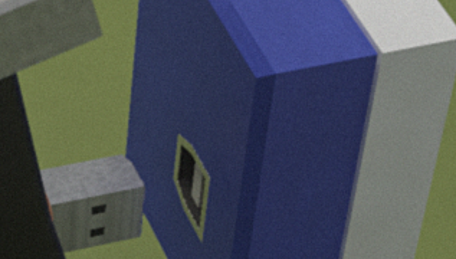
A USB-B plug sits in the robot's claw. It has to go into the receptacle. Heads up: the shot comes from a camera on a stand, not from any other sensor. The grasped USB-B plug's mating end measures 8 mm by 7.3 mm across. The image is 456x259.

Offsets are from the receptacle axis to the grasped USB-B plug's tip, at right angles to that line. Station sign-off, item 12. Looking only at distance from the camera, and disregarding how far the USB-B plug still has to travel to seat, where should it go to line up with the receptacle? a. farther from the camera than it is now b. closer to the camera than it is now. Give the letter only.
b
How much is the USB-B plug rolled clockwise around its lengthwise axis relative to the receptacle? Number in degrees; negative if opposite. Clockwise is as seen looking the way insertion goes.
-2
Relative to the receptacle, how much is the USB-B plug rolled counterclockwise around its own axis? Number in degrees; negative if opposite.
2
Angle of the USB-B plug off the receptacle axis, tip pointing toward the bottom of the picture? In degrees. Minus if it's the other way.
0
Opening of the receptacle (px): (191, 183)
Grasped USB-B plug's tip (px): (133, 191)
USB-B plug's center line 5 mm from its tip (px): (93, 199)
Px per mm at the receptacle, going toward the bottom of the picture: 8.5
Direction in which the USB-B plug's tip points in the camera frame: [0.93, -0.19, 0.31]
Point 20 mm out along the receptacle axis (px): (29, 216)
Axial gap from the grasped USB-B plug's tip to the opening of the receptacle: 6.7 mm
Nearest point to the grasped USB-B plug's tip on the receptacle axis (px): (137, 194)
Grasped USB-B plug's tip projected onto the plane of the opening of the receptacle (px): (186, 180)
